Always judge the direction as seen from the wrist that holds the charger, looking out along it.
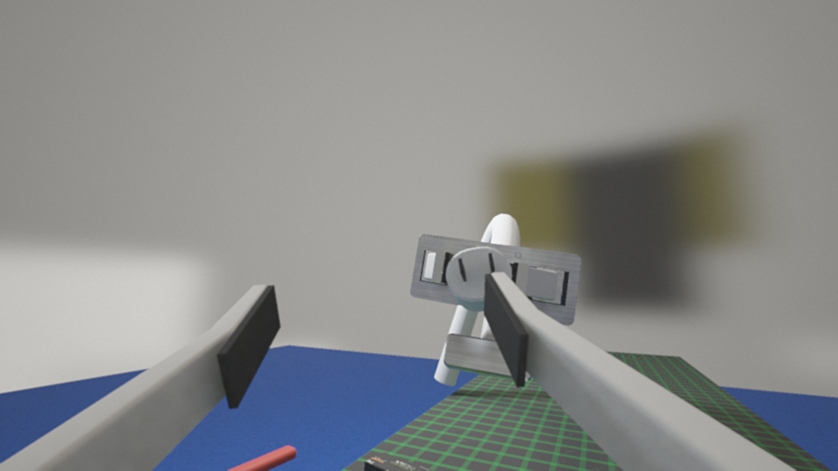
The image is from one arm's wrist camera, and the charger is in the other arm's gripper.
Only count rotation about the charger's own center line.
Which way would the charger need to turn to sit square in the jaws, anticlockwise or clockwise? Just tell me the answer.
anticlockwise
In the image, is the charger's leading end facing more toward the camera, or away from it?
toward
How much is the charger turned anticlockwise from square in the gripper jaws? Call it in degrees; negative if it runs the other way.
-19.4
